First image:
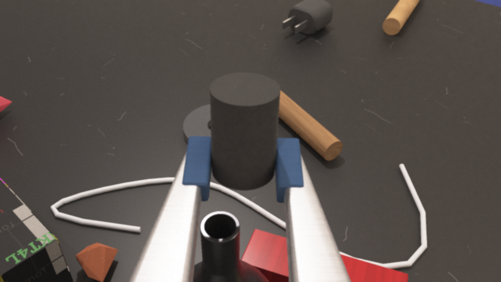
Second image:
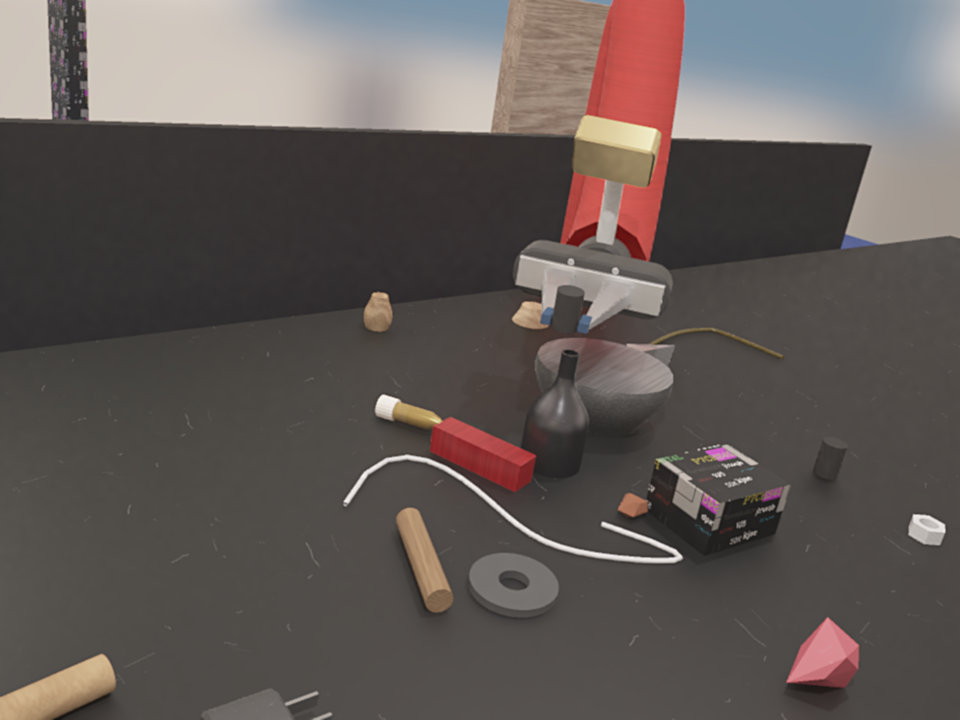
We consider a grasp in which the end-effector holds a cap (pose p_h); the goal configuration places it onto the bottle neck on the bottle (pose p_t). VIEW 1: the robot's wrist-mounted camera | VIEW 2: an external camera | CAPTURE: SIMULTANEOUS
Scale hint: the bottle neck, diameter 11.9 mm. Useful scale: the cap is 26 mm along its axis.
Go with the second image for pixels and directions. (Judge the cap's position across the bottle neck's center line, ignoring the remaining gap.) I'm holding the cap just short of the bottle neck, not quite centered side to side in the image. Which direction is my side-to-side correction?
Rightward.

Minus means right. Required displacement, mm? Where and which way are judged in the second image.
-7.1 mm

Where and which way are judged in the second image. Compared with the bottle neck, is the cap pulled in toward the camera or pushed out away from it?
Pulled in

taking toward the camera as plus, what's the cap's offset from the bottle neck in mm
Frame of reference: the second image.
+4.6 mm

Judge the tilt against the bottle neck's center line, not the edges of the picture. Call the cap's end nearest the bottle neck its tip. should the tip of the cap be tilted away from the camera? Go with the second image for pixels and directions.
no

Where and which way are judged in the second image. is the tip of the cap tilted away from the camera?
yes

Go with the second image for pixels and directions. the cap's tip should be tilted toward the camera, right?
yes
